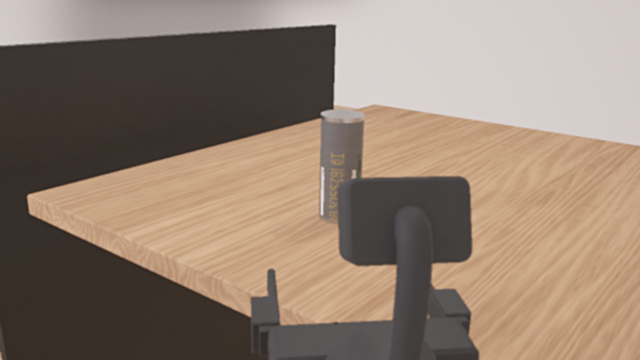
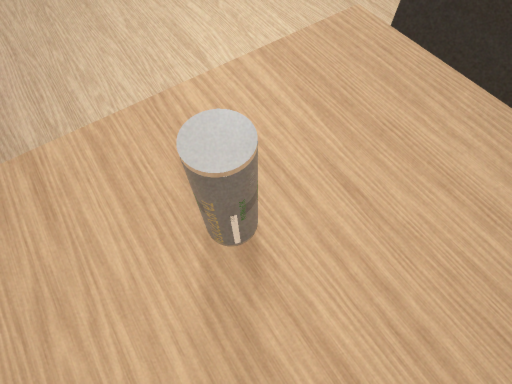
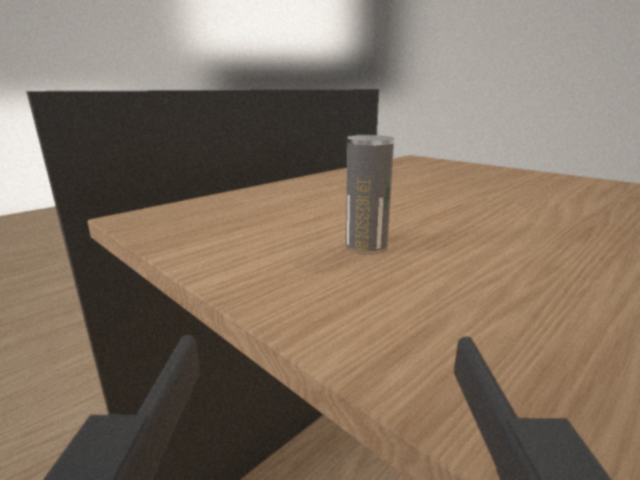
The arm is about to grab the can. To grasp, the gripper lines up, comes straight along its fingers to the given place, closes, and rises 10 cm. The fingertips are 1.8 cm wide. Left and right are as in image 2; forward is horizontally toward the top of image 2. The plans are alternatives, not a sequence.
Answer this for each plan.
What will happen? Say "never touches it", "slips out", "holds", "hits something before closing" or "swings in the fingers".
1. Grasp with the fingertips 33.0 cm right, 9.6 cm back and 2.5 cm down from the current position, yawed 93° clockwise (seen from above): slips out
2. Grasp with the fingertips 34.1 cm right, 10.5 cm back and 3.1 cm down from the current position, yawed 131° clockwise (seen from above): slips out
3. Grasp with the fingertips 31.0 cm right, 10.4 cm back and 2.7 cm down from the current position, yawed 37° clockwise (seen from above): slips out
